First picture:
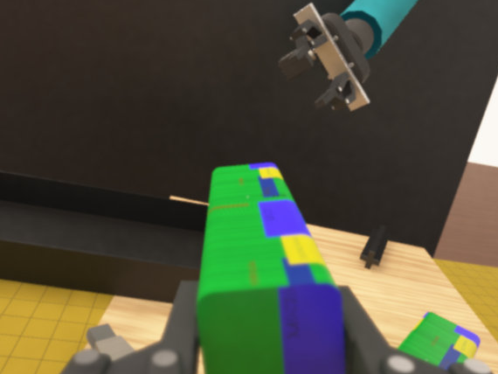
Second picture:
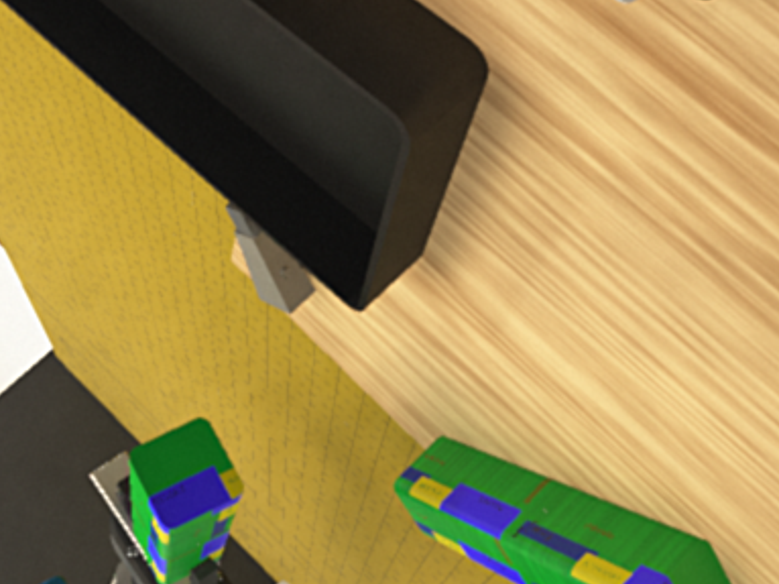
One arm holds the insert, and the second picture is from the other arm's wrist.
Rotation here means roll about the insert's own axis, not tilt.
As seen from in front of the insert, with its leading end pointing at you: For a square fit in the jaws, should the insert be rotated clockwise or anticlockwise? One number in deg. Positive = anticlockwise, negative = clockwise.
7
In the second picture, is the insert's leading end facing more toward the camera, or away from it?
toward
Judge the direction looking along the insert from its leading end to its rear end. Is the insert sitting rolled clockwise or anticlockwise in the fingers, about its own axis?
clockwise
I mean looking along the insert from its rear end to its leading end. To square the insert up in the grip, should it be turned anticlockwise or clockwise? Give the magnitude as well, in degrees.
7° clockwise
